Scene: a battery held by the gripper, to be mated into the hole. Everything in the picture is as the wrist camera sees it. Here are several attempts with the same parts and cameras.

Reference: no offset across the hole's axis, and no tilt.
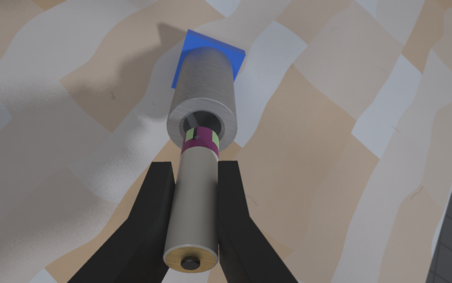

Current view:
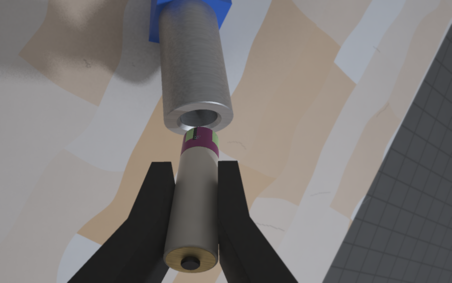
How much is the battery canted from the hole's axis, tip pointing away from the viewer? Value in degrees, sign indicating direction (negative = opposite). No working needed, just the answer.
28
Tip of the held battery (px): [201, 140]
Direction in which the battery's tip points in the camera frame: [-0.01, -0.62, 0.78]

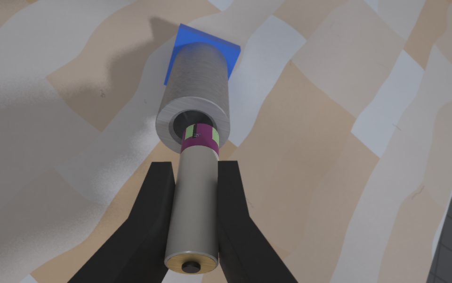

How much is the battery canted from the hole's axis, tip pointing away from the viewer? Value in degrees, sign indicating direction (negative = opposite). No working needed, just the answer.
-4
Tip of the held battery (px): [201, 136]
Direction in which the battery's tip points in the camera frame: [-0.01, -0.69, 0.73]

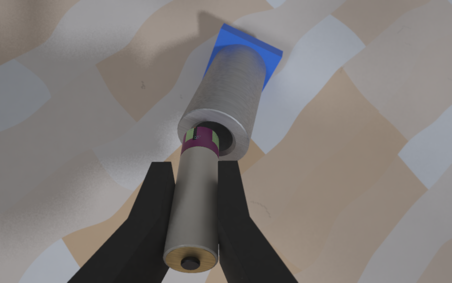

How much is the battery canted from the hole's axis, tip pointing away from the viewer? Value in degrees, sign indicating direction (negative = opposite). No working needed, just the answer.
9
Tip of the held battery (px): [201, 140]
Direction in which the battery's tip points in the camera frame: [-0.01, -0.62, 0.78]

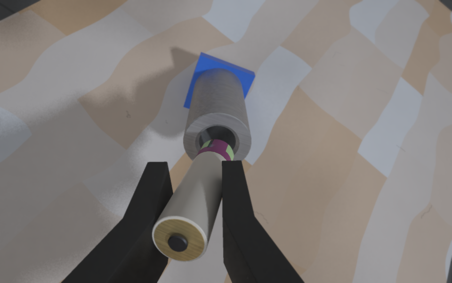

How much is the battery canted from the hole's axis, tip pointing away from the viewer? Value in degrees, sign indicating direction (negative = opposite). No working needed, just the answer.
10
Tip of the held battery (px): [216, 154]
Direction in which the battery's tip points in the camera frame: [0.16, -0.38, 0.91]

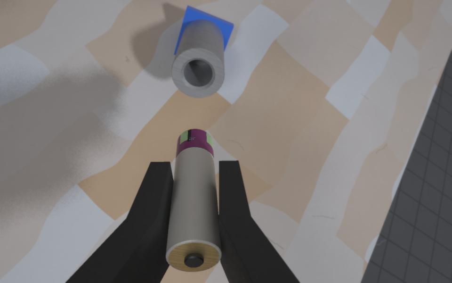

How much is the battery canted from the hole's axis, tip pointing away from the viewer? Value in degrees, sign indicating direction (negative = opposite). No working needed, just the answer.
3
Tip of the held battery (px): [195, 143]
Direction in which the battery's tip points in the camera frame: [-0.08, -0.58, 0.81]

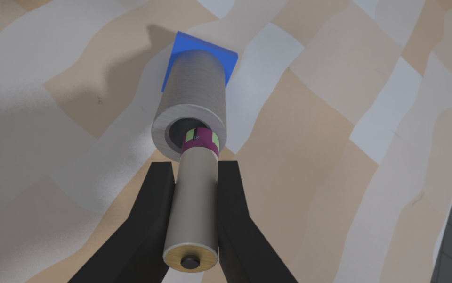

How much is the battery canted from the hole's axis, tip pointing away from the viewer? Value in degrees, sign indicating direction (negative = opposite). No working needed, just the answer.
1
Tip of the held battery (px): [201, 141]
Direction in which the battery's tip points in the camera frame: [-0.01, -0.61, 0.80]
